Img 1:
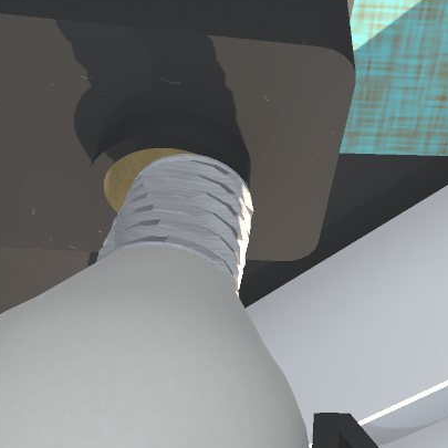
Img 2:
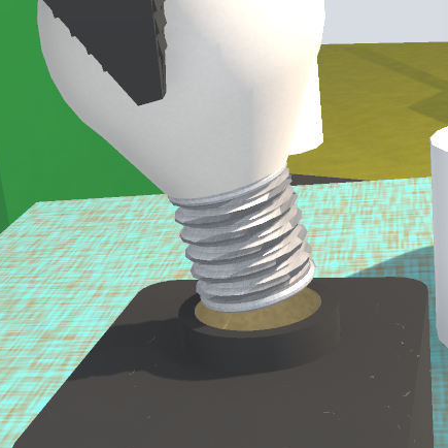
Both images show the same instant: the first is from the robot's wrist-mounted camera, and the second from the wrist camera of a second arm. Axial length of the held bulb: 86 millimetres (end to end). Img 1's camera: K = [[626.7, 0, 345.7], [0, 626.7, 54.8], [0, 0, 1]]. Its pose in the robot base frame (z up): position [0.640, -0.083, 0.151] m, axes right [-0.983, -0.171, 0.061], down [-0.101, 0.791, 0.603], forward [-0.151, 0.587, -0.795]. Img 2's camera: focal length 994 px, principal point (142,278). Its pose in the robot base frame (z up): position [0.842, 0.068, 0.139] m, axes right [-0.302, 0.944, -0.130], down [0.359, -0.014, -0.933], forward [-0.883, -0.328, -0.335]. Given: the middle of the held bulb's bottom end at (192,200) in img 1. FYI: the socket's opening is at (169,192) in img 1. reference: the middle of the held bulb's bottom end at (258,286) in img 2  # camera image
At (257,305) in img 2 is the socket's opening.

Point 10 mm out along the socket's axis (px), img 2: (252,259)
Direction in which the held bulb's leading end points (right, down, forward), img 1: [-0.01, -0.46, 0.89]

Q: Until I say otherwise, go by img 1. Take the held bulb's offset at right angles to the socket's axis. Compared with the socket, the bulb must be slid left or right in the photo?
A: Left

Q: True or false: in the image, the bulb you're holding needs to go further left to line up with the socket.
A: True

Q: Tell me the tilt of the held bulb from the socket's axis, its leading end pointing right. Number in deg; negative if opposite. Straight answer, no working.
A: 5

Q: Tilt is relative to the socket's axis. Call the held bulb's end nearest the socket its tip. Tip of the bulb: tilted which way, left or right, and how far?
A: 5° to the right

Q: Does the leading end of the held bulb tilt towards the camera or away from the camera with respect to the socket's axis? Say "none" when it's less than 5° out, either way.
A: Away
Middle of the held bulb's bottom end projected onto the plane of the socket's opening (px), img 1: (194,192)
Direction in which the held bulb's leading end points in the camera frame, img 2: [0.30, 0.89, 0.35]
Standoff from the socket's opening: 2.2 mm
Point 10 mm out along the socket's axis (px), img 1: (160,231)
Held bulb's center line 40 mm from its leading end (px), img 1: (138,376)
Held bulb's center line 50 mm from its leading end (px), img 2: (192,58)
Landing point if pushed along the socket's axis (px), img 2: (259,296)
